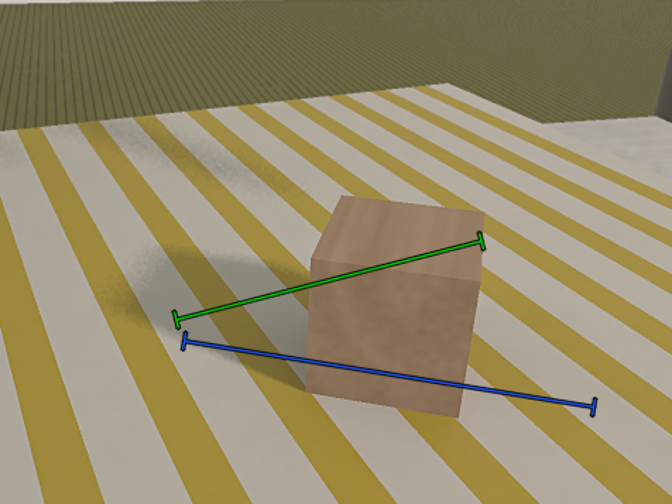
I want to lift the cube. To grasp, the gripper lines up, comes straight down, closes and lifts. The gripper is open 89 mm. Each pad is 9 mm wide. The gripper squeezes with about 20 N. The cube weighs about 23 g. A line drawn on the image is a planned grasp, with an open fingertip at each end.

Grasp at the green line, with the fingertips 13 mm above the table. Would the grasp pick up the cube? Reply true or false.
false
